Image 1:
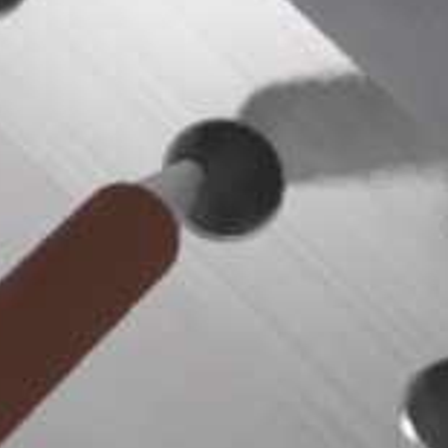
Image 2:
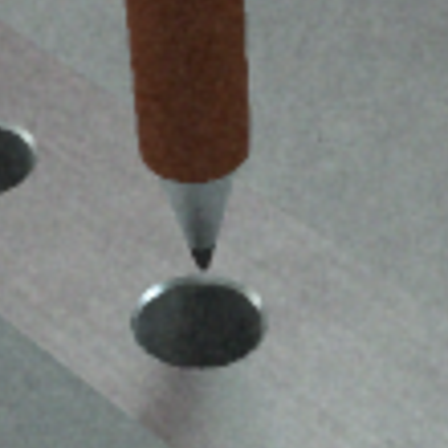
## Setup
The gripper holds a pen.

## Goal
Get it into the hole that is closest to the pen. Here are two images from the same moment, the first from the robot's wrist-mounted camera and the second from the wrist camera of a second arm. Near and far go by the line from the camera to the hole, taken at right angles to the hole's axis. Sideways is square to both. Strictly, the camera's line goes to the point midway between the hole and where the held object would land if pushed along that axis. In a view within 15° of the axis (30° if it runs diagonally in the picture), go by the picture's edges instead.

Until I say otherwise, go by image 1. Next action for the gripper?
Tilt the pen's tail end 3° toward the camera, pivoting on its leading end. Shift the pen 2.3 mm down in the image and 2.4 mm away from the camera. Then guide it straight in.
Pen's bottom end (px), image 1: (207, 156)
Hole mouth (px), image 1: (221, 182)
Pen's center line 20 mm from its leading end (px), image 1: (80, 281)
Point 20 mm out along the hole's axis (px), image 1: (107, 294)
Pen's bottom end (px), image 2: (203, 267)
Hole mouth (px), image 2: (199, 321)
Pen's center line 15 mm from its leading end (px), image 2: (193, 121)
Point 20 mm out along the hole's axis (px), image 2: (195, 118)
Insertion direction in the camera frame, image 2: [-0.03, 0.72, 0.69]
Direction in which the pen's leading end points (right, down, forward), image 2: [0.01, 0.69, 0.73]
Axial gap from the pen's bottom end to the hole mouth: 2.7 mm
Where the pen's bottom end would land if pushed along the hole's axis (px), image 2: (204, 292)
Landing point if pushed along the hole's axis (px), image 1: (221, 143)
